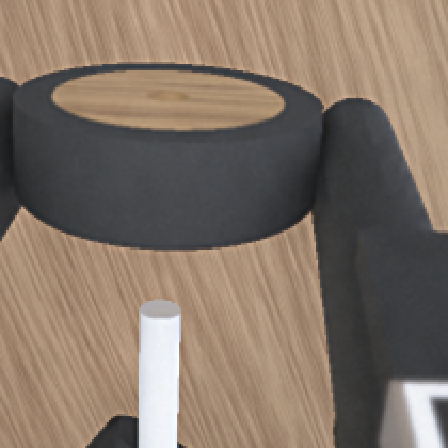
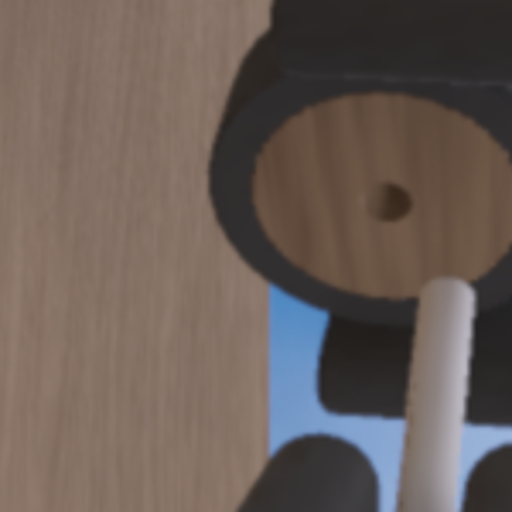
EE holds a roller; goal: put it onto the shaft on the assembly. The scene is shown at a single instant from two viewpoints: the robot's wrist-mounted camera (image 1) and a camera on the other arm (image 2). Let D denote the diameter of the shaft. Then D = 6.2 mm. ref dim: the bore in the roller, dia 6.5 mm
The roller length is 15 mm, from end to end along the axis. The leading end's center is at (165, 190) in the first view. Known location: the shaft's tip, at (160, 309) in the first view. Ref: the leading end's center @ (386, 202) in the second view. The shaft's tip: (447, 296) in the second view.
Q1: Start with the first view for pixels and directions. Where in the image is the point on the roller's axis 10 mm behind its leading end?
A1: (167, 127)
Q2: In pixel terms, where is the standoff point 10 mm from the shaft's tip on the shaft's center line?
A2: (161, 248)
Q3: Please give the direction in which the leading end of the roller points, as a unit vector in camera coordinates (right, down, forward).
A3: [-0.07, 0.95, 0.30]
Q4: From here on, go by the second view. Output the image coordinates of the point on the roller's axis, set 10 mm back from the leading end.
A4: (394, 152)
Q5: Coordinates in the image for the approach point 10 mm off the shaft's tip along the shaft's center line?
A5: (453, 239)
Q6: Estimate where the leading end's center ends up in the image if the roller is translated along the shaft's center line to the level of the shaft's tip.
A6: (371, 290)
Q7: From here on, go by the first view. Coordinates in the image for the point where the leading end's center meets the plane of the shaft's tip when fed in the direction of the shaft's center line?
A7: (162, 283)
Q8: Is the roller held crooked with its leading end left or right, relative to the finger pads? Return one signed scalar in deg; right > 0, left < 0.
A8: -0.1
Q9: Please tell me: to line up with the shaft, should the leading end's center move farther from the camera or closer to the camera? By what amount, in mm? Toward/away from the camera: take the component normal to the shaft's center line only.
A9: 8.8 mm closer
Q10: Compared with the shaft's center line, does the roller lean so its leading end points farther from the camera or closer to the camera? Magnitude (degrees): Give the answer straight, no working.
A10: 0.0 deg
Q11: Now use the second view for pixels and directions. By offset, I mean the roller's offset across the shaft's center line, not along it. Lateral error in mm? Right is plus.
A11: -8.8 mm
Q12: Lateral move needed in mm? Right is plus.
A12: 8.8 mm
